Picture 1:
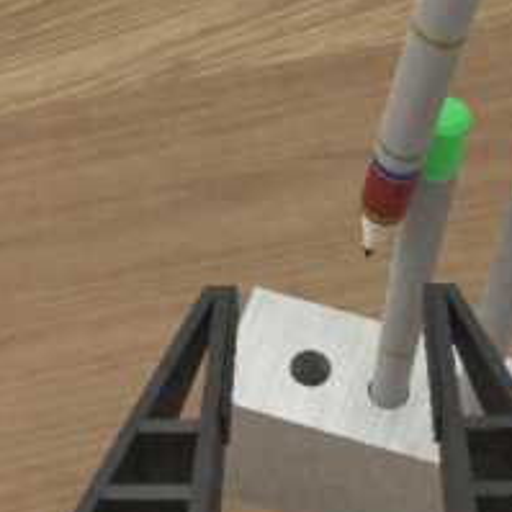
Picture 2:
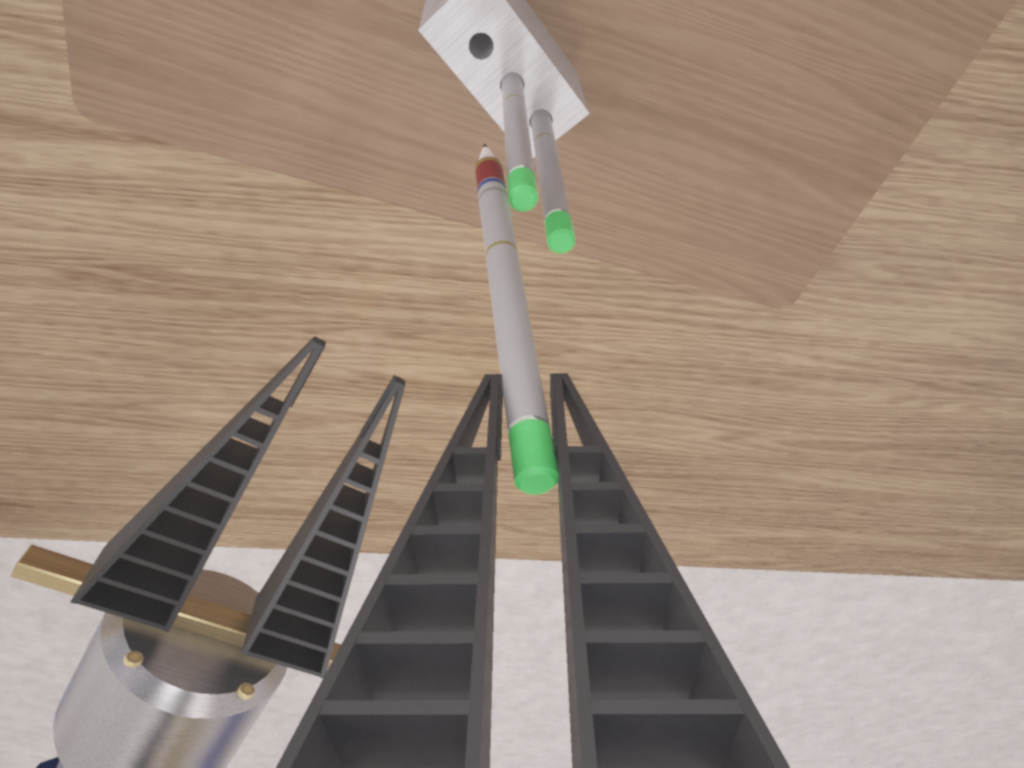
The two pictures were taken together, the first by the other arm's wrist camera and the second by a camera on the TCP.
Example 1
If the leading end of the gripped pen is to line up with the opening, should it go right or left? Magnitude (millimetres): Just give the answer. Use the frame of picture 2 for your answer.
left, 1.1 mm
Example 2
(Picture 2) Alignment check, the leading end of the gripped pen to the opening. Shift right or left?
left
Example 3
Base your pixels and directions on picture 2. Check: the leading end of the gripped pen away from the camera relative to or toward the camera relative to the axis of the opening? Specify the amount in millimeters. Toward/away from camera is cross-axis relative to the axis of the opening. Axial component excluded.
away, 12.5 mm
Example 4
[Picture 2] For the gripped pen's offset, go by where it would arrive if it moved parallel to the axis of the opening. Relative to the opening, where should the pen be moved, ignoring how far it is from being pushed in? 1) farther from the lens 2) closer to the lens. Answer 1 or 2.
2
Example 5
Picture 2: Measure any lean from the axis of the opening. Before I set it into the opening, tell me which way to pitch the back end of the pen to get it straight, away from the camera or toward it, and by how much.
Toward the camera by 4°
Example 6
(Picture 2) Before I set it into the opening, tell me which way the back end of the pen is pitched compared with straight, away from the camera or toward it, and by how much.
Away from the camera by 4°
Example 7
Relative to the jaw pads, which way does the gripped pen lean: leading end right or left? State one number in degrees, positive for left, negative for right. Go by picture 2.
6
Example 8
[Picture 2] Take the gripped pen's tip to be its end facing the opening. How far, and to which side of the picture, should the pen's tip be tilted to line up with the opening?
4° to the right
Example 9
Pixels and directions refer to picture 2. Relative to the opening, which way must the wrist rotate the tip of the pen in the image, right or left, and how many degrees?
Right, 4 degrees
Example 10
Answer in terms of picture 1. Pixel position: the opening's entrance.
(310, 368)
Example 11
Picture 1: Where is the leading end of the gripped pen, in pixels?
(367, 255)
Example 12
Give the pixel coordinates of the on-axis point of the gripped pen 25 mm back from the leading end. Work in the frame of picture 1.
(393, 172)
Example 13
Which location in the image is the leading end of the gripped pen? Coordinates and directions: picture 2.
(484, 144)
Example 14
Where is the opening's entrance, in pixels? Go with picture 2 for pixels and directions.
(481, 46)
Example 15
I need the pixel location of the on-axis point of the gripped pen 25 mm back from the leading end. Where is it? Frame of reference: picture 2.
(491, 185)
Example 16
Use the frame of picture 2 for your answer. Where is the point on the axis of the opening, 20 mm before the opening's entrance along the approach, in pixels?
(481, 63)
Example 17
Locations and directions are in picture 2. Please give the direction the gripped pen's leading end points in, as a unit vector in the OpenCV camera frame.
[-0.10, -0.72, 0.69]
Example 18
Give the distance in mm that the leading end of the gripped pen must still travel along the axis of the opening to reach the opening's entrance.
59.8 mm
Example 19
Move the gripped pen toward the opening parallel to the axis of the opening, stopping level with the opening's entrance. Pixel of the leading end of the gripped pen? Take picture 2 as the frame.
(484, 81)
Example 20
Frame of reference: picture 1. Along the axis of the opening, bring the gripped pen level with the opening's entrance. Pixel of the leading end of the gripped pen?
(344, 408)
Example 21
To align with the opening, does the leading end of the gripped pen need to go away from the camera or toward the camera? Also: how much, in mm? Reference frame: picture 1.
away, 9.1 mm
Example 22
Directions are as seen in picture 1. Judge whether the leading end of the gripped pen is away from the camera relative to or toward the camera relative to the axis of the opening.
toward
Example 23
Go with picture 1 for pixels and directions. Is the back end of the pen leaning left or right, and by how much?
Right, 5°
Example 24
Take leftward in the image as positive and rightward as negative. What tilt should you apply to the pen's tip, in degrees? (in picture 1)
-5°
